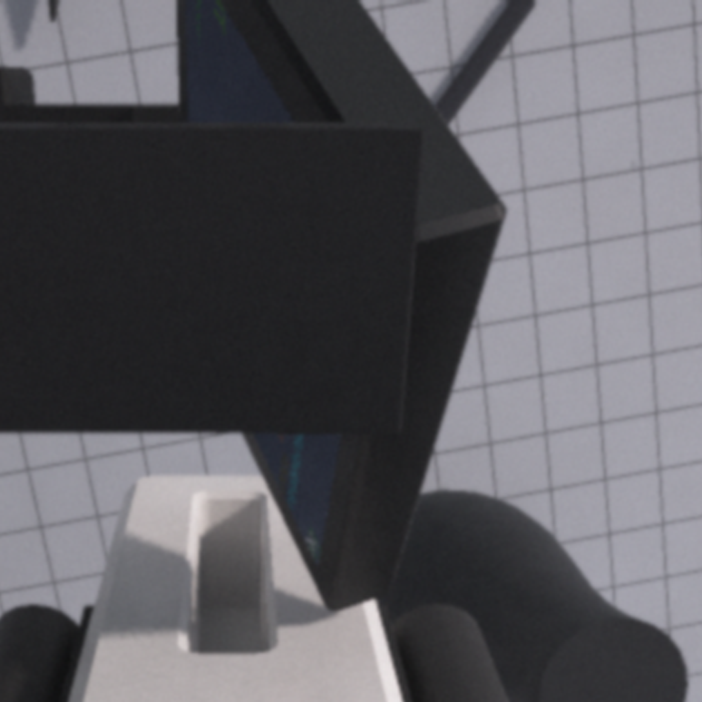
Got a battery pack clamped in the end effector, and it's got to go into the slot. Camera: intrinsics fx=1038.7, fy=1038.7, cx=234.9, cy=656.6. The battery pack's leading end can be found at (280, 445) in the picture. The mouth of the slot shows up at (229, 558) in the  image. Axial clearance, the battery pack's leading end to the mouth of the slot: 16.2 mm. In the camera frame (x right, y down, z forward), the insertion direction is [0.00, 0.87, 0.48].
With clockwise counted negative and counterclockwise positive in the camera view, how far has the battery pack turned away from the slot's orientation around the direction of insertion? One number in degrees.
+21°
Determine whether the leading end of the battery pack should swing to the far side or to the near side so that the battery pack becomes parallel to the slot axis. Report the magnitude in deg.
Near side, 34°
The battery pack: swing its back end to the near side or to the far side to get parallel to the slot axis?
Far side
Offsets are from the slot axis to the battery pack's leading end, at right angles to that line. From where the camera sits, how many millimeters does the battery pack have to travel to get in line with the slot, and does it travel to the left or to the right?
7 mm, to the left
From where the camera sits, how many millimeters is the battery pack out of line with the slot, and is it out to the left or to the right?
7 mm, to the right
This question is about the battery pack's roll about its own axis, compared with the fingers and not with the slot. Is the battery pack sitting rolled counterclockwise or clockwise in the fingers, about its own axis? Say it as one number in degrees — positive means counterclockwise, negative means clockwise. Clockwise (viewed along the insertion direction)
22
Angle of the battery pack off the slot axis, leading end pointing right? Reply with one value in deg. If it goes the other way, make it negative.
-2
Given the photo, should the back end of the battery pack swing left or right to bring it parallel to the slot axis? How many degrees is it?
Left, 2°
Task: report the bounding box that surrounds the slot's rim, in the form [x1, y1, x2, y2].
[185, 492, 270, 649]
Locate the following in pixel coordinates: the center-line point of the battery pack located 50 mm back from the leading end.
(314, 86)
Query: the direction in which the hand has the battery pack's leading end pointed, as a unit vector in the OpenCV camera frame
[-0.02, 0.45, 0.89]
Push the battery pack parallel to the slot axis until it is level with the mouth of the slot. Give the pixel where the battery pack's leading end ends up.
(278, 559)
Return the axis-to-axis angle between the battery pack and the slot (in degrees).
34°
